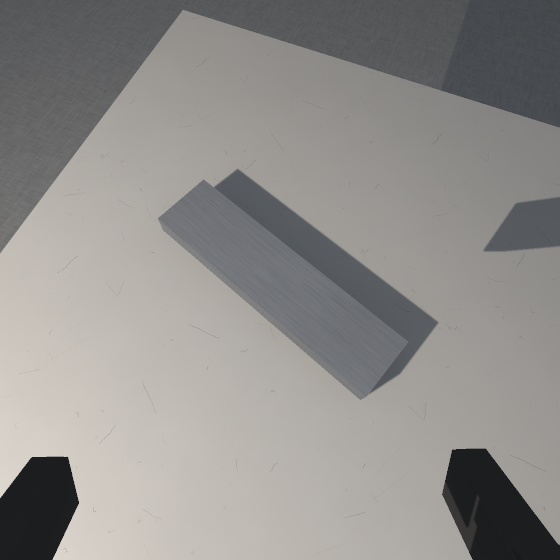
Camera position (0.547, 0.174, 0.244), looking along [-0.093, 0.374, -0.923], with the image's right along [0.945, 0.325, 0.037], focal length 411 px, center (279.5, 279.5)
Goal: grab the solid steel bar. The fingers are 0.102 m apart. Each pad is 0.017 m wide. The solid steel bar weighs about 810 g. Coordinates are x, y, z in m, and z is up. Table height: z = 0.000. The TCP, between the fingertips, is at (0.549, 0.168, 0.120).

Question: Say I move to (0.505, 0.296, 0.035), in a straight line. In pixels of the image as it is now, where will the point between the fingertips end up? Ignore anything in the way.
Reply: (266, 214)

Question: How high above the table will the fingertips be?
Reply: 0.035 m

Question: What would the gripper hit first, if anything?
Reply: Nothing

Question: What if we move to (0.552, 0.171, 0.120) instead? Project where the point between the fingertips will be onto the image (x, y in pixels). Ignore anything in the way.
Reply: (276, 468)

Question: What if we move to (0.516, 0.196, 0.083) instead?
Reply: (208, 365)

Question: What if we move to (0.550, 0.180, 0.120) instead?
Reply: (279, 434)

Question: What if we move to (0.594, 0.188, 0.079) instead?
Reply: (395, 459)

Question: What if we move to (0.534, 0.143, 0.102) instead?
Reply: (186, 544)

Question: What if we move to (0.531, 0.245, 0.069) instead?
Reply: (283, 281)

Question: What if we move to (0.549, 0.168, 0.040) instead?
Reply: (263, 466)
